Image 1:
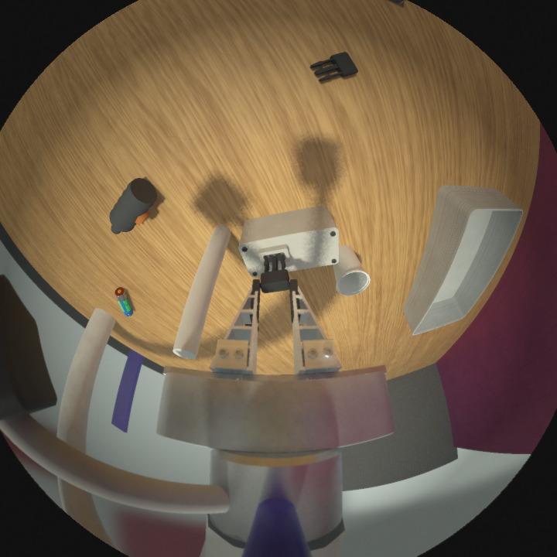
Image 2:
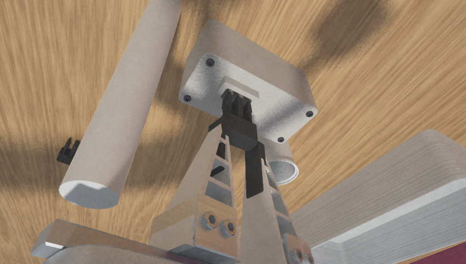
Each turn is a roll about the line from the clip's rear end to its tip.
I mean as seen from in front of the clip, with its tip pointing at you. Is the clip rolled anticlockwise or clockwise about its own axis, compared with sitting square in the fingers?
clockwise
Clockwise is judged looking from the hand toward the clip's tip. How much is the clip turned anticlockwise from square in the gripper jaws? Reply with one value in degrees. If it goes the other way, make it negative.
13
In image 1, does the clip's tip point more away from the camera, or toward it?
away
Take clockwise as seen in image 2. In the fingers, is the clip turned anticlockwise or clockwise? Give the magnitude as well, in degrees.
anticlockwise, 13°
